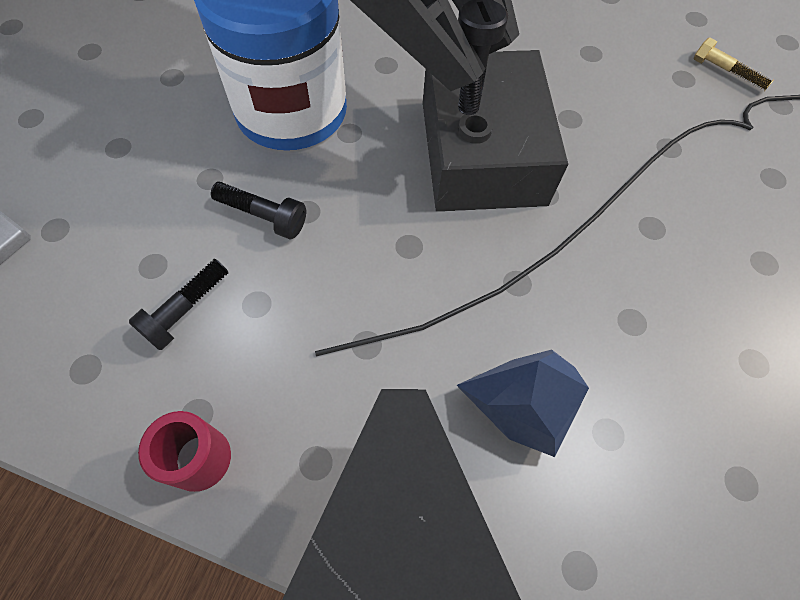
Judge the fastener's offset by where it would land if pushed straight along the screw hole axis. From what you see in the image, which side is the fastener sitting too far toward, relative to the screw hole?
The left
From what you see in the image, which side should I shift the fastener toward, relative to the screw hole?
The right
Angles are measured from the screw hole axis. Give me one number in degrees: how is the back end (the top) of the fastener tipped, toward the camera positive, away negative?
-5°
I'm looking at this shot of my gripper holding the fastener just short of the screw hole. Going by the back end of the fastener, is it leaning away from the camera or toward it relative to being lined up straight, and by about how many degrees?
Away from the camera, 5°
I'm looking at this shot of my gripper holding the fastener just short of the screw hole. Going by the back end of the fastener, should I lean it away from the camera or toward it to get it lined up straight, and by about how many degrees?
Toward the camera, 5°
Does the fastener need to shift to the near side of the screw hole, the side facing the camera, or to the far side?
near
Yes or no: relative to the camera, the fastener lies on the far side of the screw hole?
Yes
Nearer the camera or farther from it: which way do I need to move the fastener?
Nearer the camera.
